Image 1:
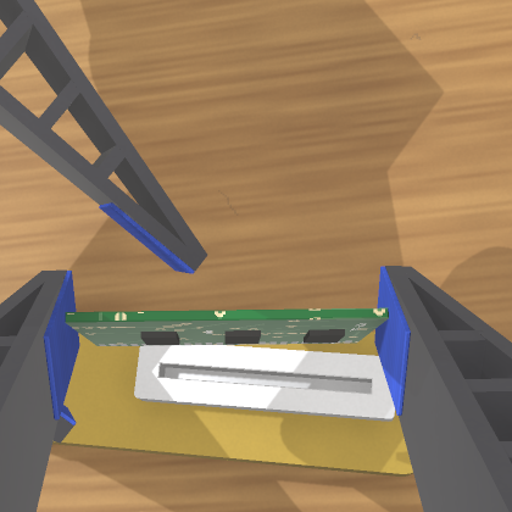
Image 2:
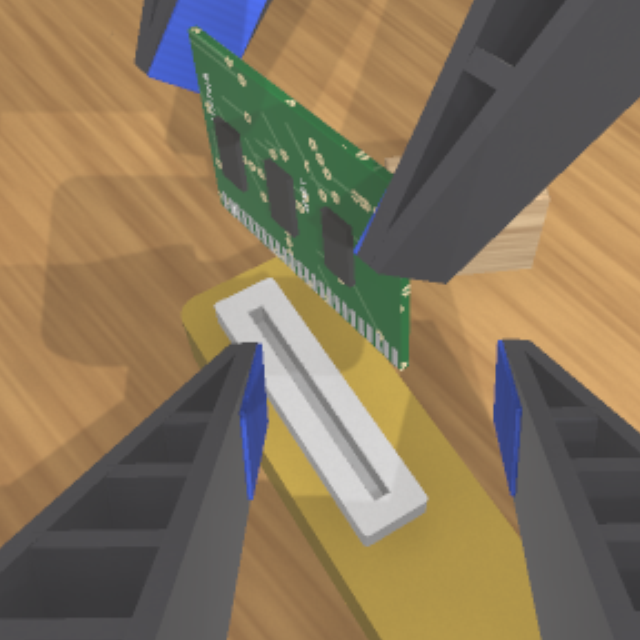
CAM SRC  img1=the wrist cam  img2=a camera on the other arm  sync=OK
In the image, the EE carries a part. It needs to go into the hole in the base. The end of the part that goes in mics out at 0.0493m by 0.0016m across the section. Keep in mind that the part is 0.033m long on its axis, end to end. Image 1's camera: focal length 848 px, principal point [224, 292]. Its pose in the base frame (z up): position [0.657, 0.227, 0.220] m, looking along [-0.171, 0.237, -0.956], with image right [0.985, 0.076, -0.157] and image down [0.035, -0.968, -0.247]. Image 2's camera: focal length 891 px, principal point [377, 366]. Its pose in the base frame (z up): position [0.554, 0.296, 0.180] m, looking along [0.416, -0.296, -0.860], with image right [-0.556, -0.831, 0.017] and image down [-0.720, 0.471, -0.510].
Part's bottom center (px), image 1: [227, 340]
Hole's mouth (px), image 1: [263, 377]
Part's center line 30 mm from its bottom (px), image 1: [226, 318]
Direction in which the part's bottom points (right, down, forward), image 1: [0.00, 0.17, 0.98]
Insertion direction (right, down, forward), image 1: [0.16, 0.25, 0.96]
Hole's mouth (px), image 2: [314, 396]
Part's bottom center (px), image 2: [307, 279]
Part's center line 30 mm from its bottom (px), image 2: [290, 119]
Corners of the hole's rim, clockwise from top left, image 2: [247, 311], [261, 304], [389, 491], [374, 499]
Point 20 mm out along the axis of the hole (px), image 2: [309, 344]
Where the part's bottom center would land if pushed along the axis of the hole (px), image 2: [317, 404]
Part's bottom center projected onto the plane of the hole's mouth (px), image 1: [254, 375]

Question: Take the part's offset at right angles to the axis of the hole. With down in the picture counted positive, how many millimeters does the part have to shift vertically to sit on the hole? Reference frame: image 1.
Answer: 0.7 mm

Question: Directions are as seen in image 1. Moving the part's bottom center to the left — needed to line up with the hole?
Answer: No

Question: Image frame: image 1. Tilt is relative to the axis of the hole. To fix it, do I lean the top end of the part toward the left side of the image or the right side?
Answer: Left side

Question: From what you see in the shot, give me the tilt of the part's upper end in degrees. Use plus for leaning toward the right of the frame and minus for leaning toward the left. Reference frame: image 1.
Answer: 9°

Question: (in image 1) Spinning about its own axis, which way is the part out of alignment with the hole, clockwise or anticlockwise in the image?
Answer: It's out anticlockwise.

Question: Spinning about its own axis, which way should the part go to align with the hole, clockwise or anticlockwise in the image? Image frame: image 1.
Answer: It should go clockwise.

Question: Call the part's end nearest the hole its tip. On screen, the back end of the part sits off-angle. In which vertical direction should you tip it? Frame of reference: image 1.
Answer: Up

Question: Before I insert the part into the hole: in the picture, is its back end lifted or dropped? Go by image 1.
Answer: Dropped
